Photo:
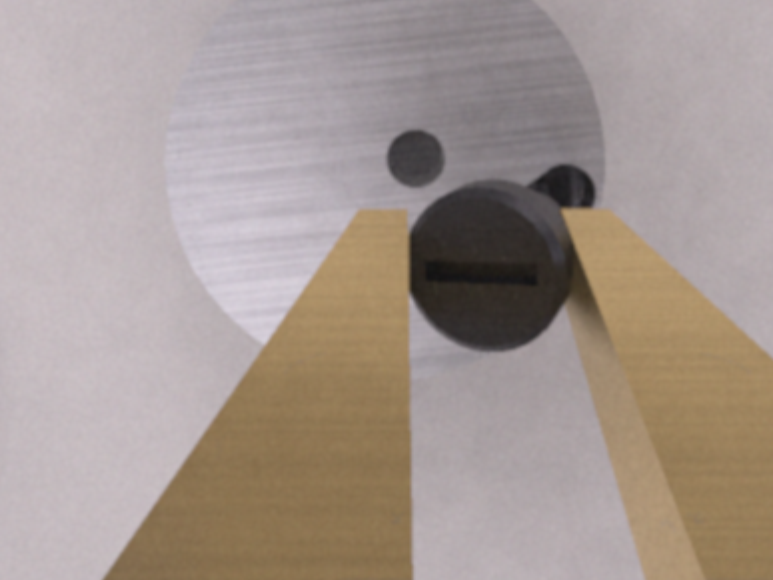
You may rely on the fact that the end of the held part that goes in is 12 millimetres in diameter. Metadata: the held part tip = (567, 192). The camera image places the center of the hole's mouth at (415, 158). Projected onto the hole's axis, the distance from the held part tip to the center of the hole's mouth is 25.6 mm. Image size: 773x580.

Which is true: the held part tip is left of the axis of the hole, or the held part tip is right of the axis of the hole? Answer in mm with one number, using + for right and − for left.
29.9
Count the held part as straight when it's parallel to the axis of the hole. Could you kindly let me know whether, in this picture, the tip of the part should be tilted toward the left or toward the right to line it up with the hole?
The tip should be tilted toward the left.
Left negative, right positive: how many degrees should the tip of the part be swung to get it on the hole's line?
-22°
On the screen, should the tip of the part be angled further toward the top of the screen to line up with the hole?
No
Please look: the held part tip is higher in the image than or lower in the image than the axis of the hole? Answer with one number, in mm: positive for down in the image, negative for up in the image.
3.9
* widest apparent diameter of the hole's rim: 59 px
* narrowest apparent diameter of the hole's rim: 58 px
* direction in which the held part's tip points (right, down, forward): [0.37, -0.12, 0.92]
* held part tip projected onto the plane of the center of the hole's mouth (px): (546, 176)
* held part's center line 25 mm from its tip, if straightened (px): (595, 214)
